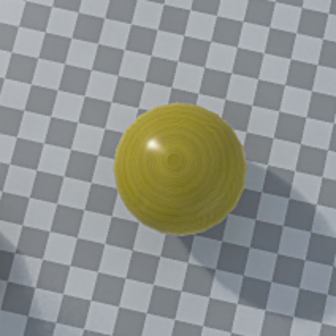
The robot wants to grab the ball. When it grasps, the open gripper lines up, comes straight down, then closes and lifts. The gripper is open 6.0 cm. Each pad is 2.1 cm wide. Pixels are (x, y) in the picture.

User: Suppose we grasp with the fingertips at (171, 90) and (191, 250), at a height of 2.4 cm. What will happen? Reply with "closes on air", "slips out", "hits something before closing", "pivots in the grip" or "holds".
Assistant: holds
